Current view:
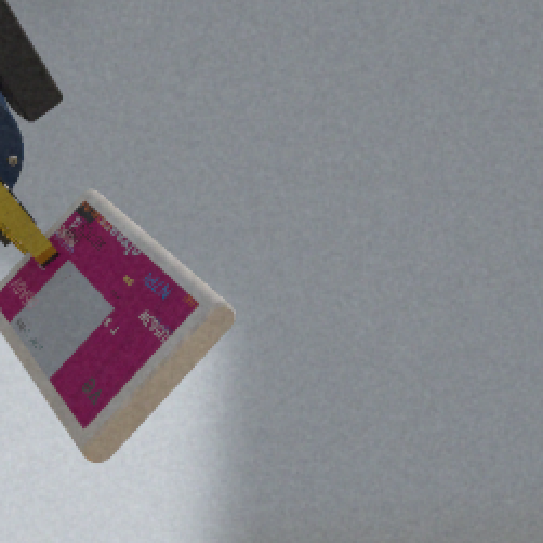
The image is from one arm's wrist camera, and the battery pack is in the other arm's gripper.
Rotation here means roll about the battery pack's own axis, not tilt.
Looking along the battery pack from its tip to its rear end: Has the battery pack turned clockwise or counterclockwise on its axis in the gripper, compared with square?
counterclockwise
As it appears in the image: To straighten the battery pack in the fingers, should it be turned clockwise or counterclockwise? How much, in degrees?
10.7° clockwise
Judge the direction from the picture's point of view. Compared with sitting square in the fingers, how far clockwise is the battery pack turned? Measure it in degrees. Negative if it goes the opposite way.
-10.7
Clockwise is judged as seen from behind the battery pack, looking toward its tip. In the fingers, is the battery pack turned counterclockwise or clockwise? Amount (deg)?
10.7° clockwise
